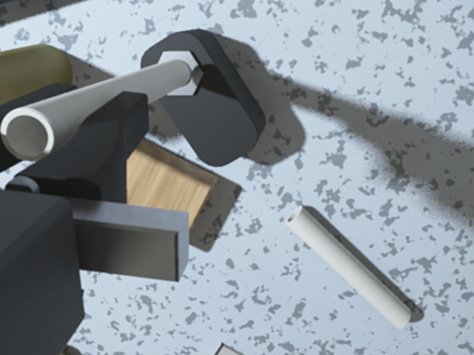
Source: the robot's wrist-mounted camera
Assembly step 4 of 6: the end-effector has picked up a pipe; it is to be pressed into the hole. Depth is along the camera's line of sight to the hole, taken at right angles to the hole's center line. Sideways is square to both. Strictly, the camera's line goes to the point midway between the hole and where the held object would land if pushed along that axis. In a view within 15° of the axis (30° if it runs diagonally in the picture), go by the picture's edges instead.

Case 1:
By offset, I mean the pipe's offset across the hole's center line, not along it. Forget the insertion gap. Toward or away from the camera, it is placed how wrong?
Too much toward the camera
